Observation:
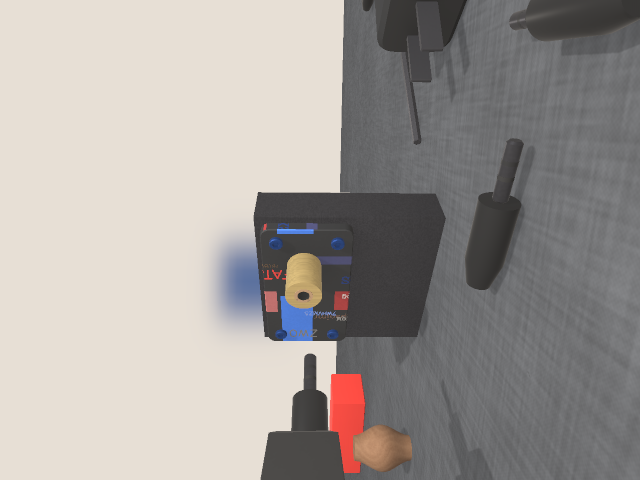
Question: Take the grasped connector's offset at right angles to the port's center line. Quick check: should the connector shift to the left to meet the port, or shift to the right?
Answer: It should shift to the left.
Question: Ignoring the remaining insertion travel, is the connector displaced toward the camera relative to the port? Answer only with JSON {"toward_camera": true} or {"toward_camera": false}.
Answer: {"toward_camera": true}
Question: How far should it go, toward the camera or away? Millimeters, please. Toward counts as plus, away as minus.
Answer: -1.0 mm
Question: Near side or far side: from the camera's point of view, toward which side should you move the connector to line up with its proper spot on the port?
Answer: Far side
